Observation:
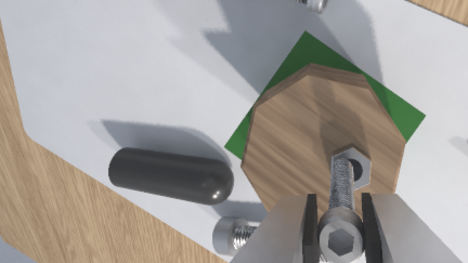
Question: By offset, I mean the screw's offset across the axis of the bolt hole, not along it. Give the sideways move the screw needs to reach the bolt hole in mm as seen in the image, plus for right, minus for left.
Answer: +3.0 mm

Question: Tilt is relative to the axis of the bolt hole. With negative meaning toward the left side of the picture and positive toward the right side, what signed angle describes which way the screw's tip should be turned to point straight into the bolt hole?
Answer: -2°

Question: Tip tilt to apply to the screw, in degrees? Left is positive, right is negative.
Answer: +2°

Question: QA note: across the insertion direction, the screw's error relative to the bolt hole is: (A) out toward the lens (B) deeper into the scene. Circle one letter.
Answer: A
